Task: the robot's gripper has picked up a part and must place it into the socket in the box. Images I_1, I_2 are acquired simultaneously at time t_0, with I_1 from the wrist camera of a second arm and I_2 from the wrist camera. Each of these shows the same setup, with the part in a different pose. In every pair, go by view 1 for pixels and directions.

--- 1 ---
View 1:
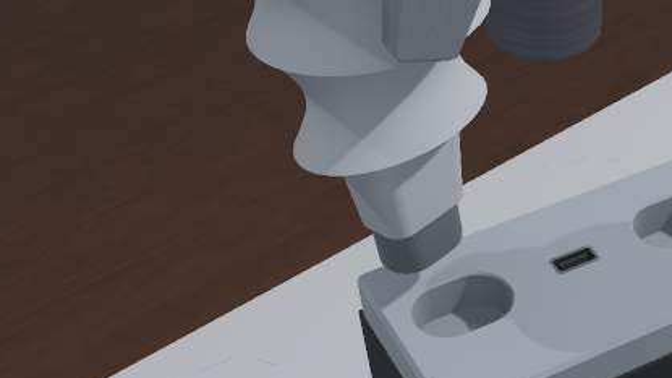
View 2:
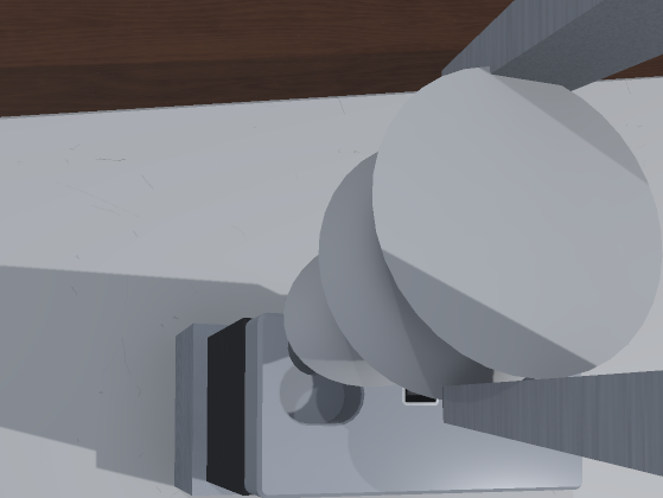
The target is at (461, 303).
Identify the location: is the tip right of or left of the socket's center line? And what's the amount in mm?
9.6 mm left
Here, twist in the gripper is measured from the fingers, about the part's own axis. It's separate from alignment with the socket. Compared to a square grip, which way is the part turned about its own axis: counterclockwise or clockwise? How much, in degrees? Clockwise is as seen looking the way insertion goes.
20° counterclockwise

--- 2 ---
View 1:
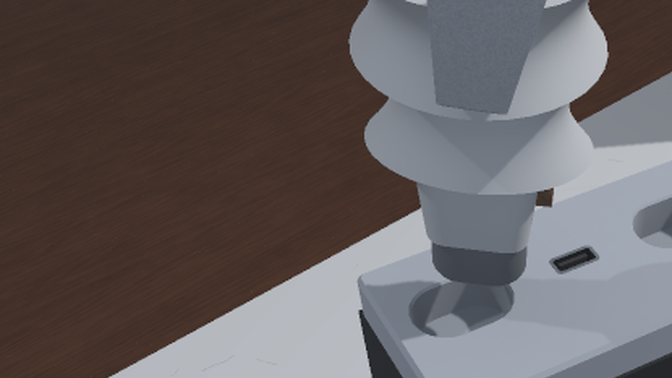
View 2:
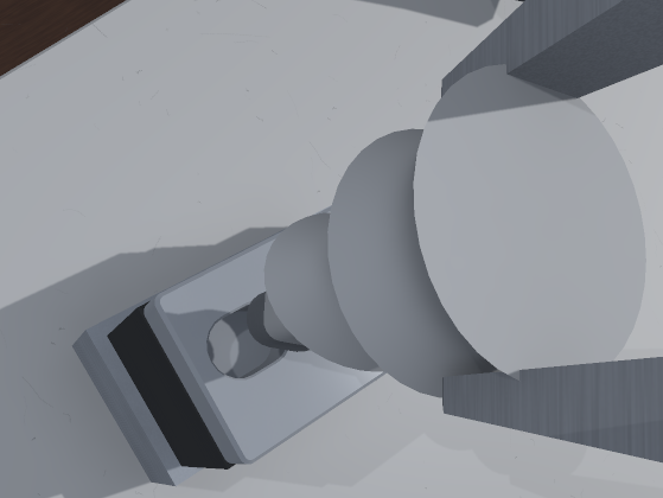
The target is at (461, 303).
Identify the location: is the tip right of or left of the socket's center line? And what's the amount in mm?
5.8 mm right
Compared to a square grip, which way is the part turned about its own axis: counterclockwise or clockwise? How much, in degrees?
5° clockwise

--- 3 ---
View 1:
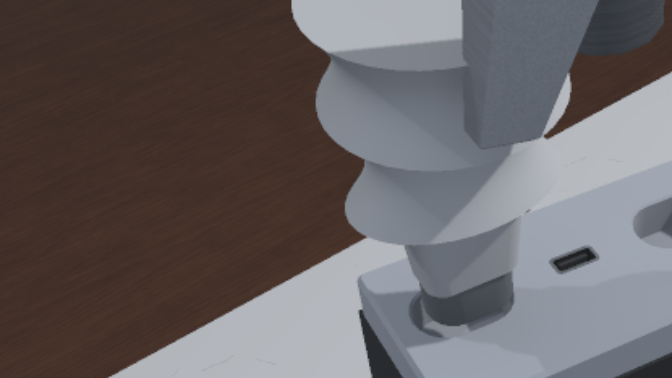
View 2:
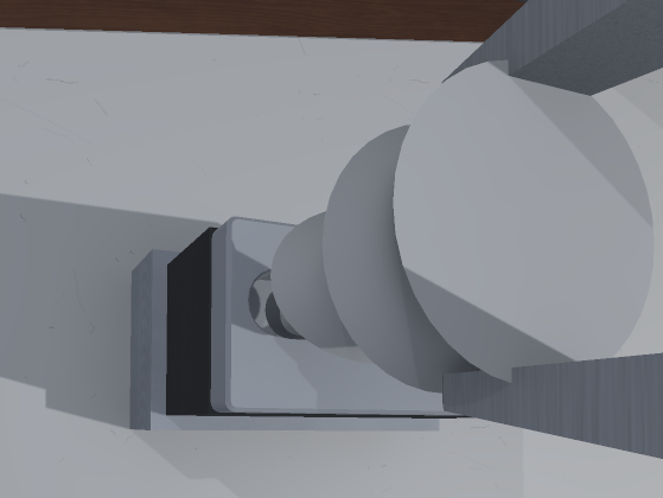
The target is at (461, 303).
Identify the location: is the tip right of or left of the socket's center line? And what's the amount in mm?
2.1 mm right
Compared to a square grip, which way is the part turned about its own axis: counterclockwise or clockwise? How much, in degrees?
0°

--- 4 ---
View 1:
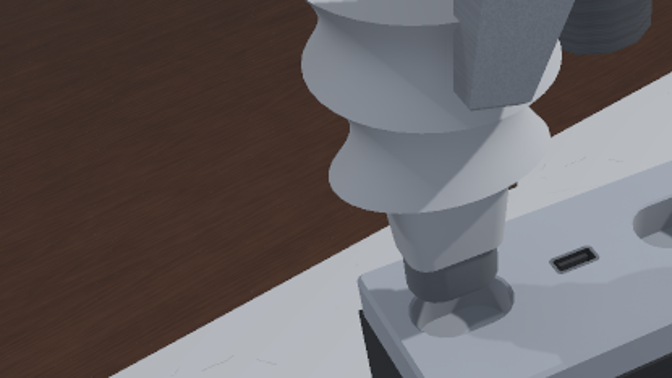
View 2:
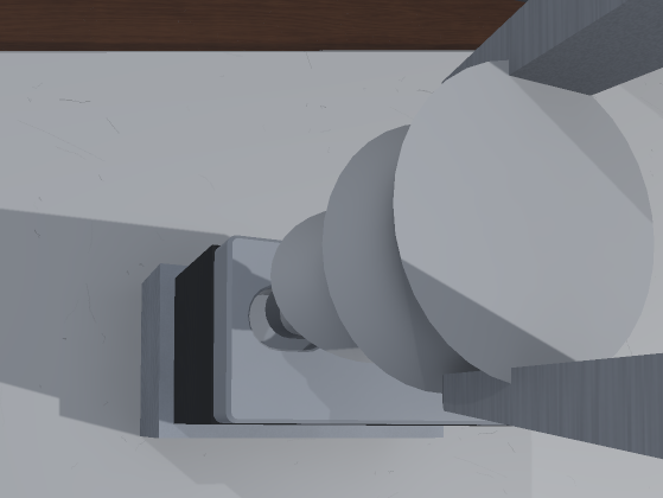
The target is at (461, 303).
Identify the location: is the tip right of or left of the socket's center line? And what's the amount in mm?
1.8 mm left
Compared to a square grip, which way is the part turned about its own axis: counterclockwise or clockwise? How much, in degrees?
0°
